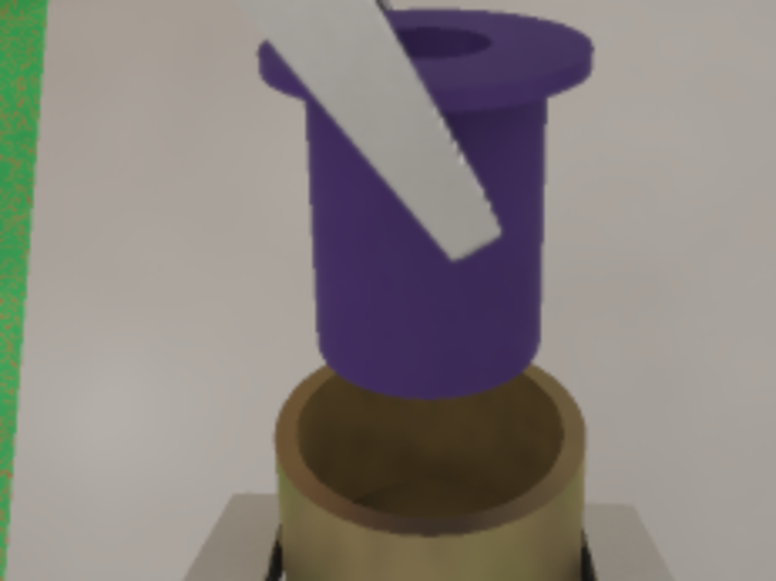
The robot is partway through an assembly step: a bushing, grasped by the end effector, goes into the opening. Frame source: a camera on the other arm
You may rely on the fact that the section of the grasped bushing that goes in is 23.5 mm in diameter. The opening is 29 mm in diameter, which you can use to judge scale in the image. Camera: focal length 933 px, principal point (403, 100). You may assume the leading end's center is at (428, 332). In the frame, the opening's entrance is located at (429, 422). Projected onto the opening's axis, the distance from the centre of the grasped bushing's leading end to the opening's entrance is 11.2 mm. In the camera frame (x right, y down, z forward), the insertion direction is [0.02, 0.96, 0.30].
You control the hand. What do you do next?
It's lined up and straight, so guide it straight in.
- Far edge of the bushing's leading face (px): (427, 279)
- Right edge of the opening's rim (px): (562, 421)
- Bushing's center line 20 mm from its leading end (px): (426, 154)
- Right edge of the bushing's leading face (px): (539, 331)
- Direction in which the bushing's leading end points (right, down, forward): [0.02, 0.96, 0.30]
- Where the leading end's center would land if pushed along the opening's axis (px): (429, 422)
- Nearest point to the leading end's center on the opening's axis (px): (428, 332)
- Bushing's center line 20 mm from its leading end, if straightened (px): (426, 154)
